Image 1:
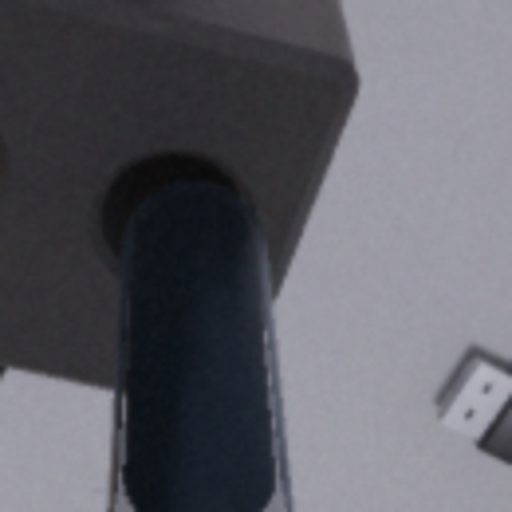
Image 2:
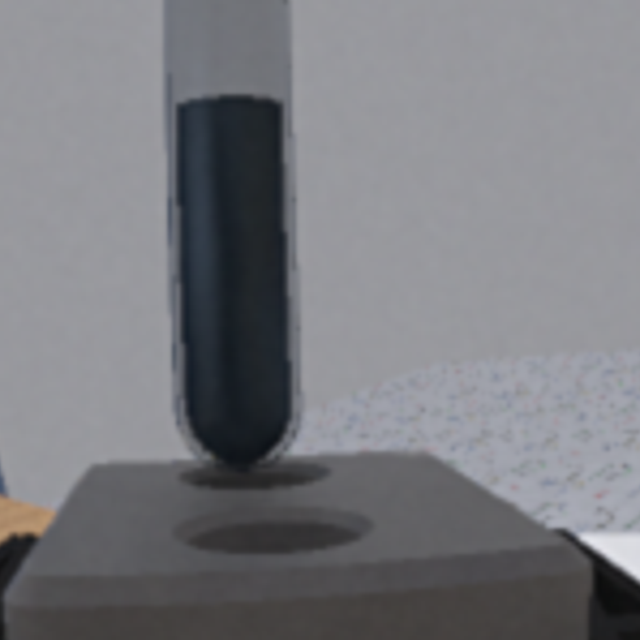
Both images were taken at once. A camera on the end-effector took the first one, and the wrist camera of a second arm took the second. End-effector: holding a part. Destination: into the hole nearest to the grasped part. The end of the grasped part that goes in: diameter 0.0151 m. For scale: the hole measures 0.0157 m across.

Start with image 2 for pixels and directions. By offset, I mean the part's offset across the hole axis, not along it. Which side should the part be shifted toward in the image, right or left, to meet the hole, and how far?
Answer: Right, 2 mm
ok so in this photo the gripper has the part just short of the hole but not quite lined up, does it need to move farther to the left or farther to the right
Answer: farther to the right
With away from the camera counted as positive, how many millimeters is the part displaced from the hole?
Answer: 2 mm
